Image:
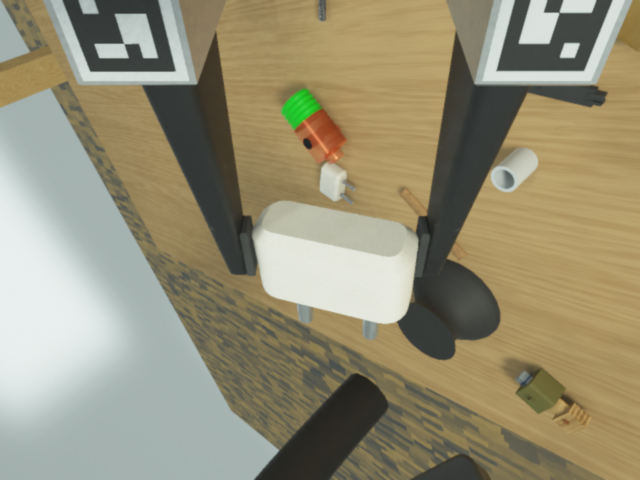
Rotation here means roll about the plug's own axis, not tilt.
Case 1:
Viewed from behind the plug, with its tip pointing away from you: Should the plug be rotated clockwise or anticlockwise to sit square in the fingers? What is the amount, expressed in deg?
Anticlockwise, 17°
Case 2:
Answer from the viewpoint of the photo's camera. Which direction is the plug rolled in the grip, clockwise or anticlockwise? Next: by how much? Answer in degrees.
Clockwise, 17°
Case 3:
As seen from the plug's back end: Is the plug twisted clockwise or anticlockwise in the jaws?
Clockwise
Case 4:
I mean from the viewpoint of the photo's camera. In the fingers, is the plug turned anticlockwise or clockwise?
Clockwise
